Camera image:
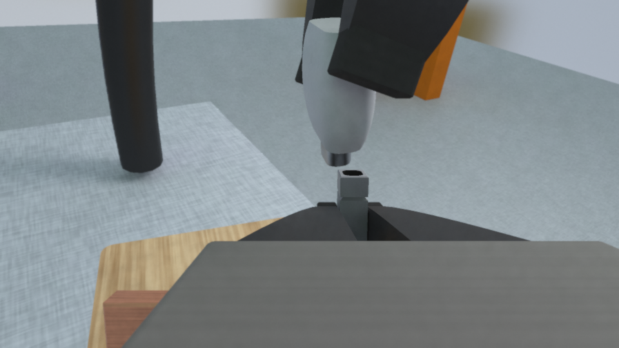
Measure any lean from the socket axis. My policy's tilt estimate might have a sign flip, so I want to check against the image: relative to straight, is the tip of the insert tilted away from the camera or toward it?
The tip is tilted away from the camera.
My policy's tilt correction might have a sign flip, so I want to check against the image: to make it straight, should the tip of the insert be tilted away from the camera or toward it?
The tip should be tilted toward the camera.
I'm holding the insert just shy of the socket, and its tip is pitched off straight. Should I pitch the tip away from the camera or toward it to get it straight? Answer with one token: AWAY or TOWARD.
TOWARD
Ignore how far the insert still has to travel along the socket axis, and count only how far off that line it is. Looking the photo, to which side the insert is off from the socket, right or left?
Left
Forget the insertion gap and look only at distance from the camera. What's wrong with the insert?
Too close to the camera.
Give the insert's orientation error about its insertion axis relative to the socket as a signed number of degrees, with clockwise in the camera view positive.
-12.2°
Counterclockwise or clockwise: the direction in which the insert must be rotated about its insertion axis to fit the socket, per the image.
clockwise
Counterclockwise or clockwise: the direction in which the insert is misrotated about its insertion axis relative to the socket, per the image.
counterclockwise
